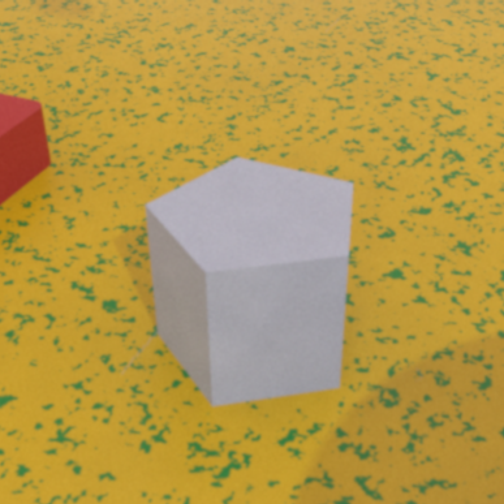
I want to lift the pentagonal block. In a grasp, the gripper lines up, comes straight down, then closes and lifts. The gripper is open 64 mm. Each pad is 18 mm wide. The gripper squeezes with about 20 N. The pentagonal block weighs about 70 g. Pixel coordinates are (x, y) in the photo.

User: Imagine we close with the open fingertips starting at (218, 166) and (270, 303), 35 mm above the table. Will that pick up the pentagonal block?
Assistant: Yes
